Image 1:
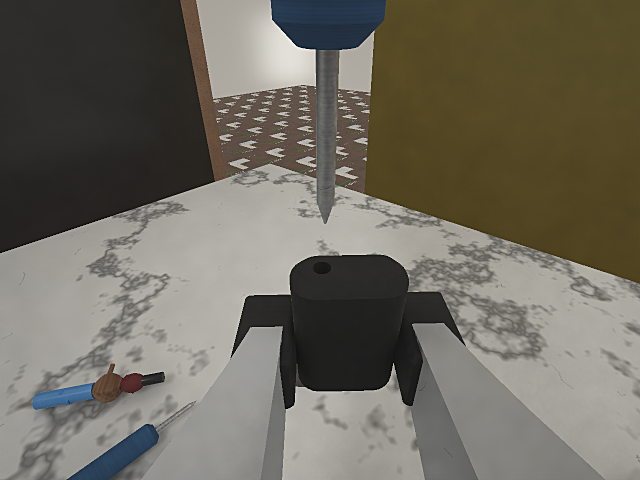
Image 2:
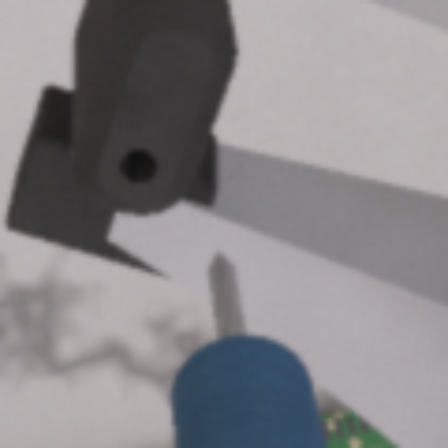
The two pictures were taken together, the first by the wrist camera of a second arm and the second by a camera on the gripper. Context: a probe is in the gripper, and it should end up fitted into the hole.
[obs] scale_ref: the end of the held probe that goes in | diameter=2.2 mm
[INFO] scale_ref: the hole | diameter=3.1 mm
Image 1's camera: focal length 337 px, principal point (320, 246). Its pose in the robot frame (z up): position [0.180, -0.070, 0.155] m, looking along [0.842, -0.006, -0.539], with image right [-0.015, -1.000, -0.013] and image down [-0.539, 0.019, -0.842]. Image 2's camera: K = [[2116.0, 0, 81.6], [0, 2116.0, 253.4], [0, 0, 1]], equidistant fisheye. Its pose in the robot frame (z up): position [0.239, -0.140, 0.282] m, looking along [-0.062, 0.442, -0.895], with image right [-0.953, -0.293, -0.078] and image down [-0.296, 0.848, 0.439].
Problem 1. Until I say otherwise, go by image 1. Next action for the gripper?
Shift the probe 0.5 mm left and 6.0 mm away from the camera. Then push it straight in.
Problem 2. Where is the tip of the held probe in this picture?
(325, 223)
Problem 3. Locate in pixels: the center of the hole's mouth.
(322, 267)
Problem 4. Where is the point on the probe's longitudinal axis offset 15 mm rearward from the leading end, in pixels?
(326, 100)
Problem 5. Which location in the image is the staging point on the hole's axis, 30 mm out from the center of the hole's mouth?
(319, 64)
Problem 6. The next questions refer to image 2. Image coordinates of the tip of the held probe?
(218, 252)
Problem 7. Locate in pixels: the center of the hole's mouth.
(138, 166)
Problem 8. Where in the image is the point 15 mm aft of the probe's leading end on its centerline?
(234, 348)
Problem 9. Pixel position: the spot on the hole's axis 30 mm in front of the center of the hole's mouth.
(149, 349)
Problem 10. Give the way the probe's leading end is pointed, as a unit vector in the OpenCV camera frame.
[-0.02, -0.45, 0.89]
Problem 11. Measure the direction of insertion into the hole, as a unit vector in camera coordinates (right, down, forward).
[0.00, -0.46, 0.89]
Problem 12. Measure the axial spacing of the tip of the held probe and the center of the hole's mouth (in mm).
12.8
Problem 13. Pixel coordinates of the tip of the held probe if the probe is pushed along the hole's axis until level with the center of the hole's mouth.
(209, 181)
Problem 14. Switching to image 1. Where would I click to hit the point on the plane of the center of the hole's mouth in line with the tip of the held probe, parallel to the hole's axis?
(325, 293)
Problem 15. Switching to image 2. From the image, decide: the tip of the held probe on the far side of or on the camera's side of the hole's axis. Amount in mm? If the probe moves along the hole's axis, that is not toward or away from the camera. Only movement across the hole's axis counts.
1.9 mm to the far side
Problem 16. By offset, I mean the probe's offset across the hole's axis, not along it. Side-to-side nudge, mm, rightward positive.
-5.7 mm
